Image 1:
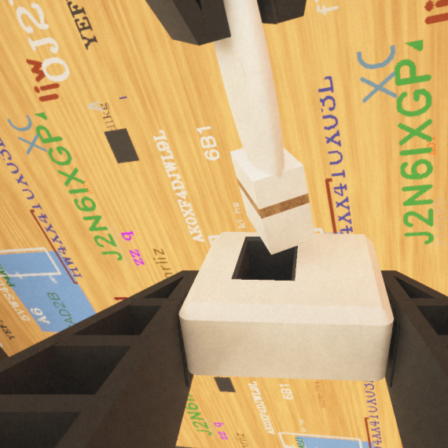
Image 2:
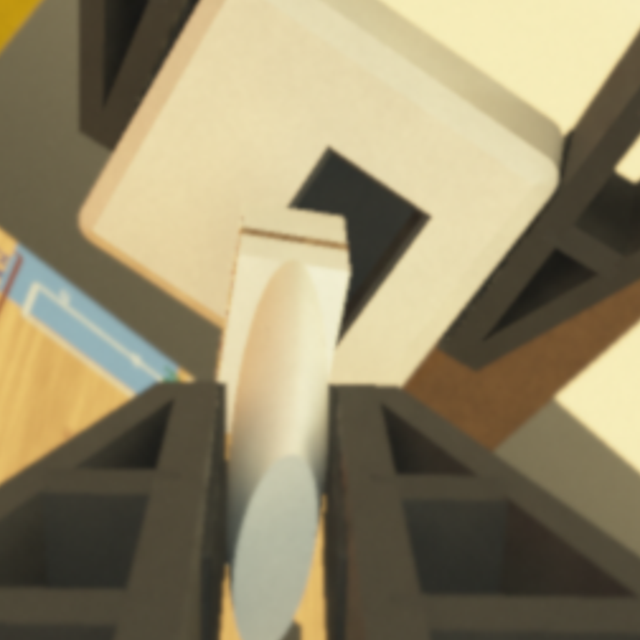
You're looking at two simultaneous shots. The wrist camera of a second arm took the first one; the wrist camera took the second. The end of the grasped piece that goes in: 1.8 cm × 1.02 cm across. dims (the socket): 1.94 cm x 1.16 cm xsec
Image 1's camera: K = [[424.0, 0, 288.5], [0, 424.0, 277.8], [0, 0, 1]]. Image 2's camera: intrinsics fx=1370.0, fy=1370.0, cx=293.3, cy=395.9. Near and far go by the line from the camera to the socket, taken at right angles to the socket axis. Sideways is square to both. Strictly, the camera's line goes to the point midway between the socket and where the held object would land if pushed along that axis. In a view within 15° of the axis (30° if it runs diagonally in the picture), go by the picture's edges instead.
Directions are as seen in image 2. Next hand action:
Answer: Tilt the grasped piece's back end 10 degrees to the left and 8 degrees further from the camera, pivoting on its tip. Roll it 22 degrees clockwise, as seen from its back end. Move the grasped piece 3 mm to the right and 3 mm nearer to the camera. Then guide it straight in.
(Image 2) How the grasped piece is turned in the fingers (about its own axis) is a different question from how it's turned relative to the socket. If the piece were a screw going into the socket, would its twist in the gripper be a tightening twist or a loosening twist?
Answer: It would be a tightening twist of 8 degrees.
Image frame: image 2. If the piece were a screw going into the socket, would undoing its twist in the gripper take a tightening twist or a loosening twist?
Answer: It would take a loosening twist of 8 degrees.
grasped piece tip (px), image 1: [279, 229]
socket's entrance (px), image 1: [267, 256]
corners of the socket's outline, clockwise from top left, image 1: [248, 237], [295, 238], [291, 278], [235, 277]
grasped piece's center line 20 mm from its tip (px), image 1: [260, 143]
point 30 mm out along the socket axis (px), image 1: [263, 115]
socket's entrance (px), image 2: [327, 257]
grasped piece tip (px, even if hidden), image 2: [279, 288]
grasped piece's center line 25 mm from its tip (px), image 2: [277, 389]
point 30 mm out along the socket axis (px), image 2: [261, 381]
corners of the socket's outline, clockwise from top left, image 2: [330, 154], [422, 218], [324, 352], [237, 294]
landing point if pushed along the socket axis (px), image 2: [289, 270]
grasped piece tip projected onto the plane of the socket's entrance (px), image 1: [280, 249]
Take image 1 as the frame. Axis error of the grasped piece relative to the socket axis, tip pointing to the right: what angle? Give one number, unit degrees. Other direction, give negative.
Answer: 10
